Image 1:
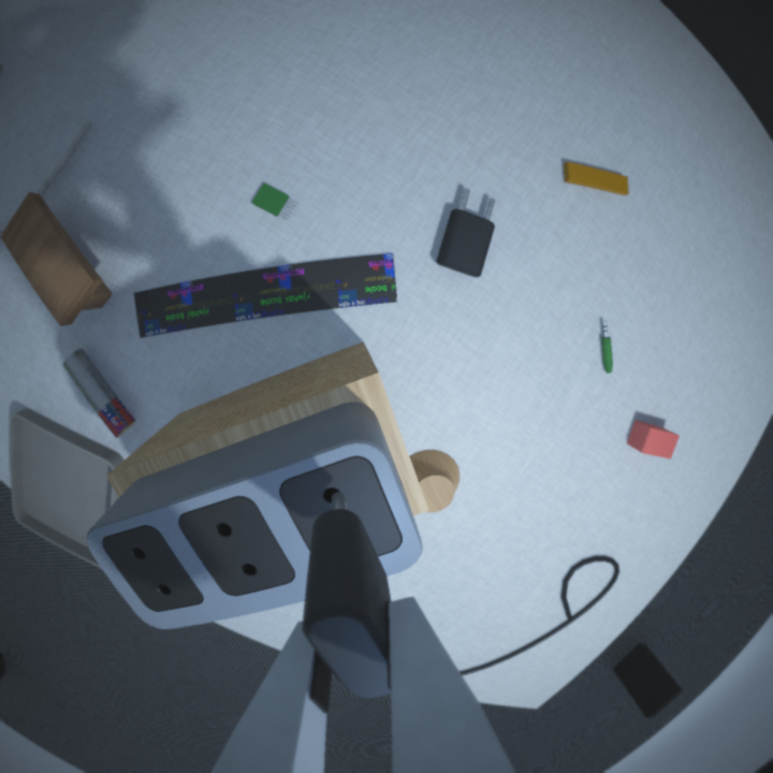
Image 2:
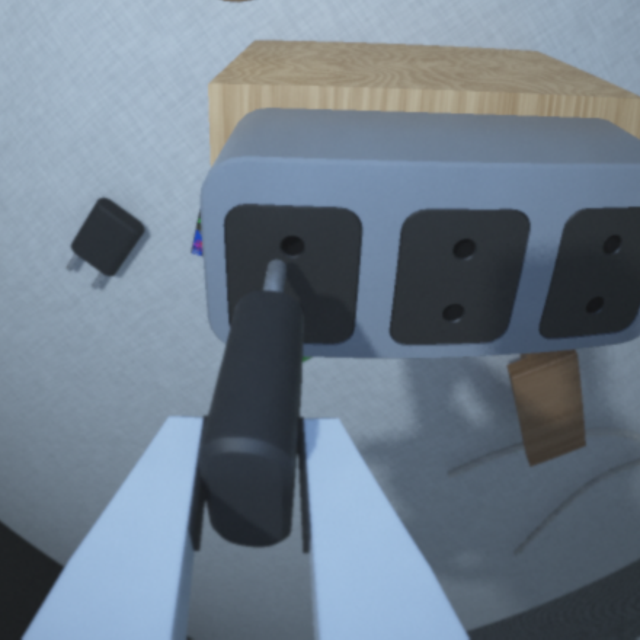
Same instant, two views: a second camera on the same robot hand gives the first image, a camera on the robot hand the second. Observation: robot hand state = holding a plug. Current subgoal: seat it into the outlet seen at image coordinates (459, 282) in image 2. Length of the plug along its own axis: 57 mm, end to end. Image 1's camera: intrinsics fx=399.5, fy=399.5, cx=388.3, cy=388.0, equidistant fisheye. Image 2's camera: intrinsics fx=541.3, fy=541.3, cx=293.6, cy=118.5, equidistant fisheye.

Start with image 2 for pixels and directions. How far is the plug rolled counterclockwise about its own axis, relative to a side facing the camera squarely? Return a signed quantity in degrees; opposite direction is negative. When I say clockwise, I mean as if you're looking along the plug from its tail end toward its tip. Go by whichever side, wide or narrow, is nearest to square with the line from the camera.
7
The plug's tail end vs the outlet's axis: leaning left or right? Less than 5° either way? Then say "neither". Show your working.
Tip at (277, 300)
50 mm back along its center line: (252, 470)
If it were straight, that would be at (250, 466)
The difference has a component of 0.4 px right
At about 6.0 px/mm, that's 0.4 / 6.0 = 0.1 mm
Its tail end leans asin(0.1 / 50) = 0° that way
Answer: neither
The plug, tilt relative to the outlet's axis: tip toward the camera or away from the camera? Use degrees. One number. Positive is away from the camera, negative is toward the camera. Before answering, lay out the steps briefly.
If it were straight, the plug would be seen about 35° from end-on
It's seen about 36° from end-on
Its tail end leans 36 - 35 = 1° away from the camera, so its tip points toward the camera
Answer: -1
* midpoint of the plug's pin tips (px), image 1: (350, 521)
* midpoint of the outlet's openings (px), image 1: (236, 550)
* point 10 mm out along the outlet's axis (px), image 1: (230, 567)
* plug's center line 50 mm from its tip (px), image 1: (355, 637)
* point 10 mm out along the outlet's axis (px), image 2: (467, 305)
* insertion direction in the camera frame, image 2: [0.06, -0.27, 0.96]
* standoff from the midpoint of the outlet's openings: 6.4 mm
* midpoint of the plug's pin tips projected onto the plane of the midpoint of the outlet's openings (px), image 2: (279, 285)
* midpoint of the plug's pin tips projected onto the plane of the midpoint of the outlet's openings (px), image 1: (349, 511)
